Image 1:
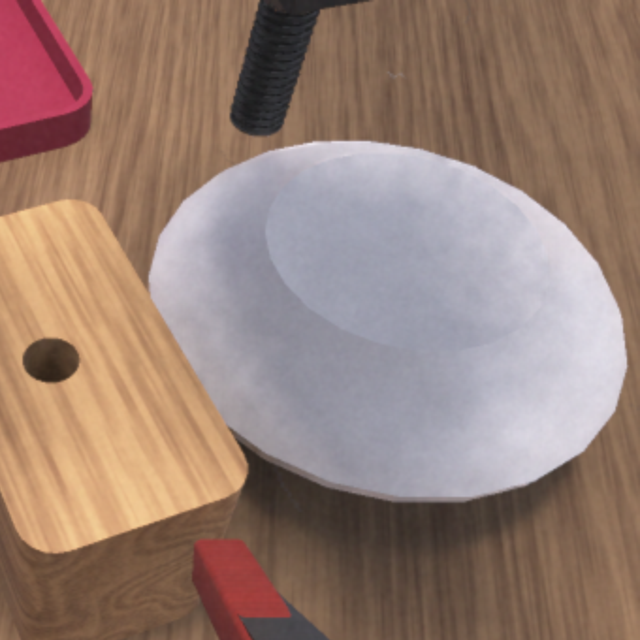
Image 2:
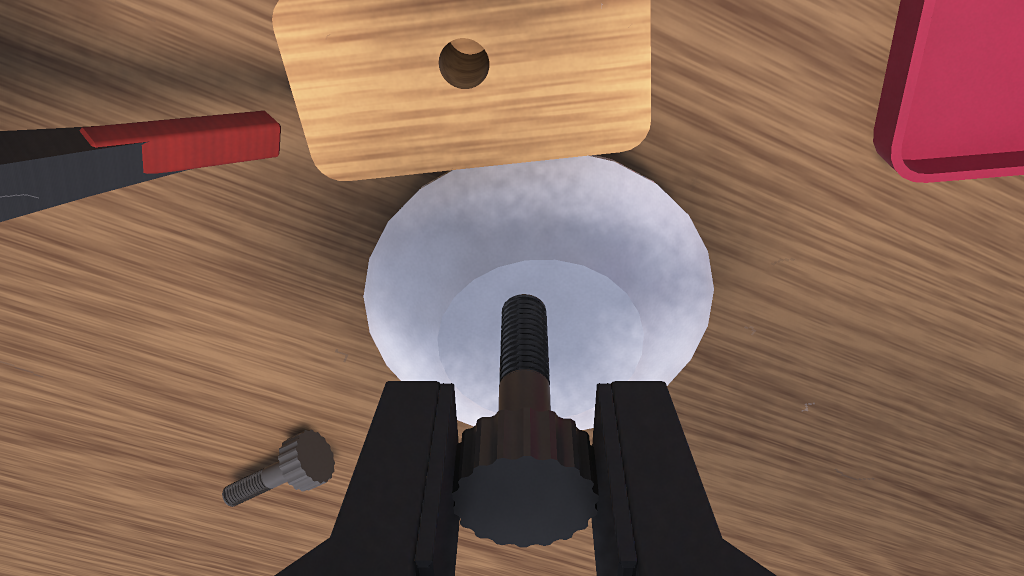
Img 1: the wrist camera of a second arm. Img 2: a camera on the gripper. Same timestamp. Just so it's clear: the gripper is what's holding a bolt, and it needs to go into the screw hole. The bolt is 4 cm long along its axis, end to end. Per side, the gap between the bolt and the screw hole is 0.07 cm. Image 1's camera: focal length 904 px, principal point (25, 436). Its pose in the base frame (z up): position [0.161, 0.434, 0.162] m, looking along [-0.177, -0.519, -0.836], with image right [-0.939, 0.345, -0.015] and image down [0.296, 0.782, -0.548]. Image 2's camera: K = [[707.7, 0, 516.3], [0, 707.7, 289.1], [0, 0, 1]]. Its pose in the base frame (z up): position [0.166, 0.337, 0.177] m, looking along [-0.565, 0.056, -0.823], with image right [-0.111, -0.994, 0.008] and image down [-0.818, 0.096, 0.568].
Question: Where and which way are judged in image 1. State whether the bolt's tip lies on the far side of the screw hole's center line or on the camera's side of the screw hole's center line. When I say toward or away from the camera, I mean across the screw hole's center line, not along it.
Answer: Far side
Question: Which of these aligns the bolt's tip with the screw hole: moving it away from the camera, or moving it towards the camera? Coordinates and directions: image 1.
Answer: Towards
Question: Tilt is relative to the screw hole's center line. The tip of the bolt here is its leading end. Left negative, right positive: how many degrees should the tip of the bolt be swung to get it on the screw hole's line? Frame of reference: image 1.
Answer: 3°
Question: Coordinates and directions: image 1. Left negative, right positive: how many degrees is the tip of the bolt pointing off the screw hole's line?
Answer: -3°
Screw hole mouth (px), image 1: (51, 359)
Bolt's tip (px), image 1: (255, 120)
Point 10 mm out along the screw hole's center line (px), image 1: (51, 319)
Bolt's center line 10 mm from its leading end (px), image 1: (274, 57)
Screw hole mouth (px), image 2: (464, 64)
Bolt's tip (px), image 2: (524, 310)
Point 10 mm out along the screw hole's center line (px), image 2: (460, 81)
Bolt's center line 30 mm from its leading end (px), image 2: (524, 445)
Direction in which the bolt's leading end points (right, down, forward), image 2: [0.01, -0.60, 0.80]
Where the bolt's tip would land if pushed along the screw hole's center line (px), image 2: (521, 221)
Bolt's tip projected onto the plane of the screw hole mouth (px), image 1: (219, 275)
